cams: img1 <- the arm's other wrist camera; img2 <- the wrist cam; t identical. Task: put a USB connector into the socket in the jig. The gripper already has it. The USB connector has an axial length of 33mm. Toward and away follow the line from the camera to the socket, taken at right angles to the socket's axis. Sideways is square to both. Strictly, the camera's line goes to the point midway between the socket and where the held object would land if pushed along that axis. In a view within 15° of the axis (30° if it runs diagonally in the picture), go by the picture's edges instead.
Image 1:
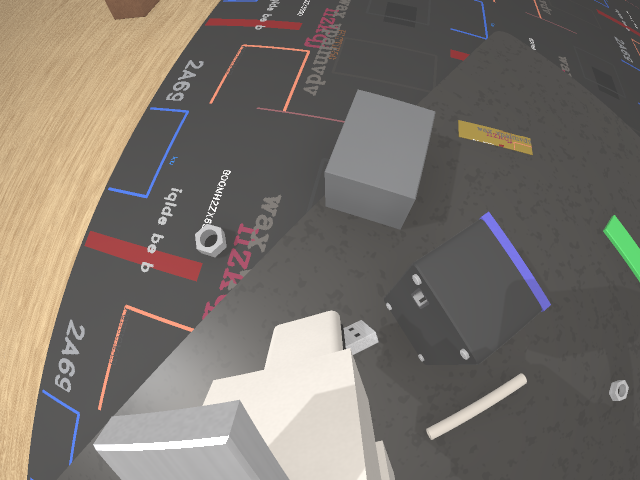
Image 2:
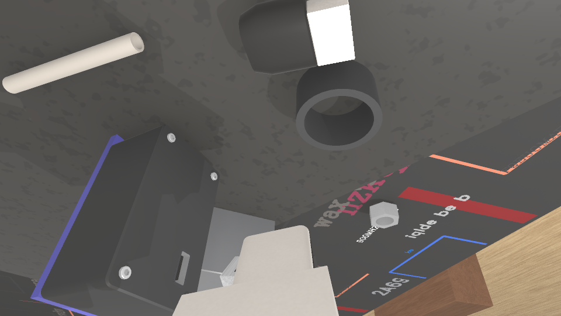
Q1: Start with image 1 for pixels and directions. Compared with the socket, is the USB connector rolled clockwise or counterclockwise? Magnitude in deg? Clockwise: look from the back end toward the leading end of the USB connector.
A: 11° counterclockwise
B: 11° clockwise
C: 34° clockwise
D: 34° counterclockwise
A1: C
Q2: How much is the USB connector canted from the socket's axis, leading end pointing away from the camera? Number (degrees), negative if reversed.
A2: 7
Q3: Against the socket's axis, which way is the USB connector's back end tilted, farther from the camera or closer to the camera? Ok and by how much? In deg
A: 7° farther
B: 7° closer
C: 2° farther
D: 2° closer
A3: B
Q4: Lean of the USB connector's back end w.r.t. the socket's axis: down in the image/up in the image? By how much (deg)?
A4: up, 5°
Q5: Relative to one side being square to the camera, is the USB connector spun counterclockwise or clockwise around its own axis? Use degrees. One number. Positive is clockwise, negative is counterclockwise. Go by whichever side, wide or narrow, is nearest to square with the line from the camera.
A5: 32
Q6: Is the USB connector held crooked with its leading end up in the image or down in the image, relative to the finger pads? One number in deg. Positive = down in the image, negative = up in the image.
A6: 0
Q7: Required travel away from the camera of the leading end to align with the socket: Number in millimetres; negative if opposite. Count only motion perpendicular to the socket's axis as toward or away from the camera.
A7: 5
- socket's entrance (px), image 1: [419, 298]
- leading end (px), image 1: [370, 330]
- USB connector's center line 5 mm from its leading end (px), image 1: [357, 336]
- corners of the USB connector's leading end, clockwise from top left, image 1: [361, 319], [376, 331], [379, 342], [364, 329]
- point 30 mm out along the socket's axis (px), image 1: [352, 341]
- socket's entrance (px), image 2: [182, 267]
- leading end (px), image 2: [228, 270]
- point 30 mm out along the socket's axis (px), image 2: [245, 256]
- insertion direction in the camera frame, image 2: [-0.89, 0.27, 0.37]
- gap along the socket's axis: 23 mm
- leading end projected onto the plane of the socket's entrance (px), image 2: [180, 279]
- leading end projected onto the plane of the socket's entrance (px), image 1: [422, 296]
